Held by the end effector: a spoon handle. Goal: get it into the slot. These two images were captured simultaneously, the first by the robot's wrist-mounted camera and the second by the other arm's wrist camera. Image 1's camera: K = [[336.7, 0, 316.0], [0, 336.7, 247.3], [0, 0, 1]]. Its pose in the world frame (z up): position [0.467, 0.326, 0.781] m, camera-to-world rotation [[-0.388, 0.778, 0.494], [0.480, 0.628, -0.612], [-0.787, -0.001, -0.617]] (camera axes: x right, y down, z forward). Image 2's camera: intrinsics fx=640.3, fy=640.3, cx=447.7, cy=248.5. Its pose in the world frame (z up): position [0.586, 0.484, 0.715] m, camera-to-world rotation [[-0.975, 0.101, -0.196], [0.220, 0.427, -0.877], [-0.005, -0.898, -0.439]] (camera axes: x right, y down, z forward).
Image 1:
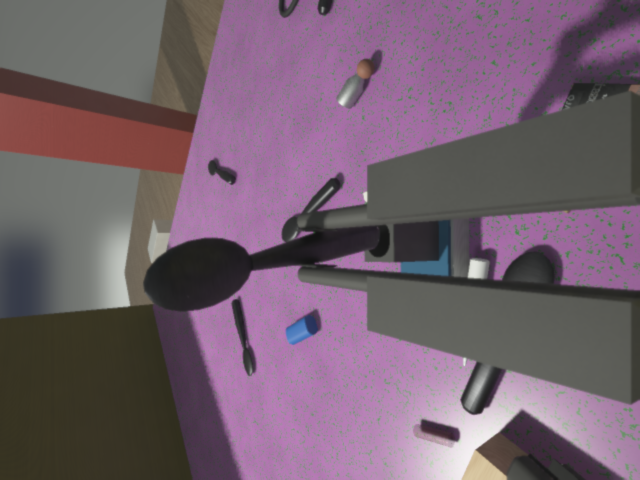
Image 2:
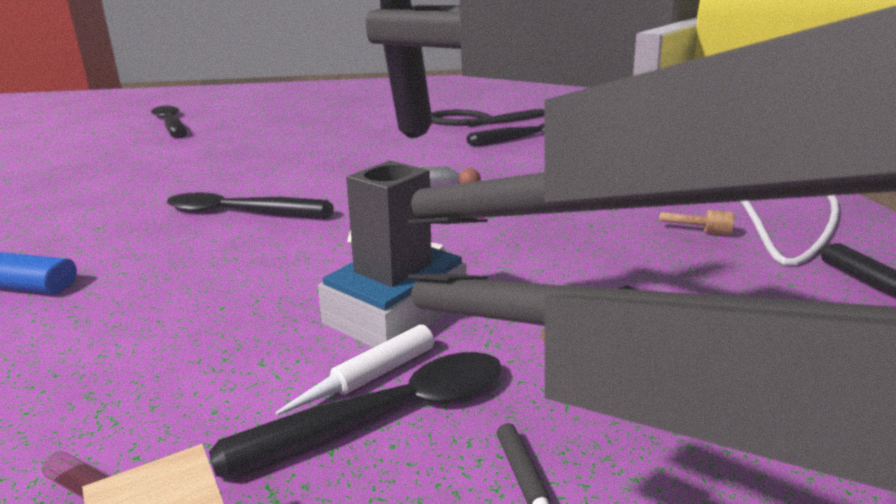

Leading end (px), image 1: (375, 234)
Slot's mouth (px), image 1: (378, 239)
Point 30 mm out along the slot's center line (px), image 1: (342, 238)
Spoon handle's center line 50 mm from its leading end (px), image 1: (302, 250)
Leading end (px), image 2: (417, 133)
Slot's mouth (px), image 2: (388, 172)
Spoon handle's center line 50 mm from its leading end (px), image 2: (397, 12)
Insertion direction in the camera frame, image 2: [0.01, 0.90, 0.44]
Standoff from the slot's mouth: 20 mm
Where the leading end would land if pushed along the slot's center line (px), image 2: (418, 178)
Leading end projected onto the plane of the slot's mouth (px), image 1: (398, 234)

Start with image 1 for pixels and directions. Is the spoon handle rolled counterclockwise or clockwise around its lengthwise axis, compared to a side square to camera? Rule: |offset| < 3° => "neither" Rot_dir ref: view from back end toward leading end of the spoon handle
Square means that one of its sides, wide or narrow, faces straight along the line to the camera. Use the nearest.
Clockwise

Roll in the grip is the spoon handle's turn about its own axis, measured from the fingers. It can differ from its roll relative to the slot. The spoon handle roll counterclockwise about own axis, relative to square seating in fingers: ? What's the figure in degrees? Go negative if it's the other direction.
-9.3

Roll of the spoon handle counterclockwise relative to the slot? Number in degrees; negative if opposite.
-10.0

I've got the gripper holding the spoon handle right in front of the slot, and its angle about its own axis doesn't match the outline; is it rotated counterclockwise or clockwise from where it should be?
It's rotated 10.0° clockwise from where it should be.

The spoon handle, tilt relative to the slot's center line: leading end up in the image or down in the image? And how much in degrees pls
Up, 10.5°

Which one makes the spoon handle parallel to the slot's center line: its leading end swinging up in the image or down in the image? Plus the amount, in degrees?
Down, 10.5°

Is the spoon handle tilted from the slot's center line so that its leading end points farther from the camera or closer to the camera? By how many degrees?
0.0°

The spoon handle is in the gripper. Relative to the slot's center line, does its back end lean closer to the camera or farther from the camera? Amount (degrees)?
0.0°

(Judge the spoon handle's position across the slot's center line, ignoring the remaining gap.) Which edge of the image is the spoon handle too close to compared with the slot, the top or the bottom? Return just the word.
top

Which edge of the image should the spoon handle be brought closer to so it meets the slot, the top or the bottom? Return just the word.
bottom

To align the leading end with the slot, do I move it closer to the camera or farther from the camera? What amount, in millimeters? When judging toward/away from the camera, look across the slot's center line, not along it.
Farther, 15 mm

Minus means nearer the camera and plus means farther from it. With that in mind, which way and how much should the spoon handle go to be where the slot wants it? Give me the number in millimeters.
+15 mm
